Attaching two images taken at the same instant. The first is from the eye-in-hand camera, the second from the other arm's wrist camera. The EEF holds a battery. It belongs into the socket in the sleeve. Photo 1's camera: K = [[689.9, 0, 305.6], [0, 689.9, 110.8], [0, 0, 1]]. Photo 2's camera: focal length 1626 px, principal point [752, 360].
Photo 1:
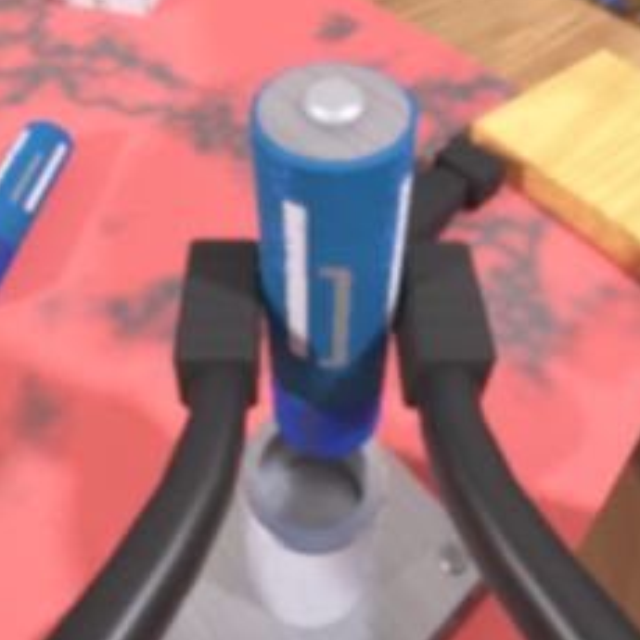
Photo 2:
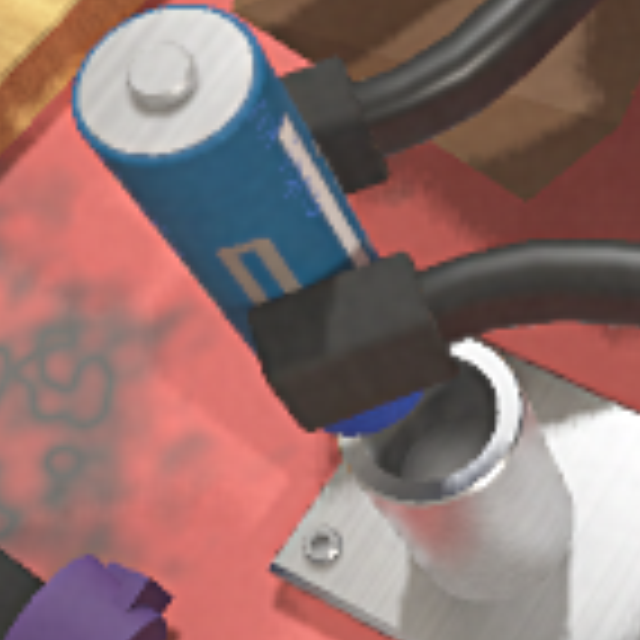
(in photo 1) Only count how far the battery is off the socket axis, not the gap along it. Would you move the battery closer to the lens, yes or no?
Yes
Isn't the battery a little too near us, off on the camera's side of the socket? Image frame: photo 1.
No
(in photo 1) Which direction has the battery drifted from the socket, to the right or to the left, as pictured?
It has drifted to the right.
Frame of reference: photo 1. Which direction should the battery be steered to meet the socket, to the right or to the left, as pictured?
It should be steered to the left.
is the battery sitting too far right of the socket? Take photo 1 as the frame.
yes
